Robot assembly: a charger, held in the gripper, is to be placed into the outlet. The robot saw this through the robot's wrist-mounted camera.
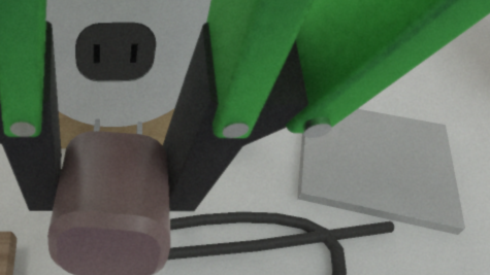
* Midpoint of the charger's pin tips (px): (118, 128)
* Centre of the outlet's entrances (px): (115, 53)
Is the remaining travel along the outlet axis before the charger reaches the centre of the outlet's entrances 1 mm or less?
No
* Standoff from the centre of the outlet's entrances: 33.5 mm
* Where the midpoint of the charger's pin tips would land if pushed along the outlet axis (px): (113, 63)
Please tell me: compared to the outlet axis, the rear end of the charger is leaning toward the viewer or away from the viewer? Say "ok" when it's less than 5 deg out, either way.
Toward
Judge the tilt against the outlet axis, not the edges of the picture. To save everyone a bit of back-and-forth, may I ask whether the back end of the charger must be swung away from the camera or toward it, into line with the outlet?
Away
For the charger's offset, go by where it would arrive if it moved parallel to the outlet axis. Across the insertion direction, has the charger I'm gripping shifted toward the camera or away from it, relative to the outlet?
It has shifted away from the camera.
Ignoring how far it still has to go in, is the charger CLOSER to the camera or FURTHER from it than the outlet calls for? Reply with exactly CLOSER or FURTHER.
FURTHER
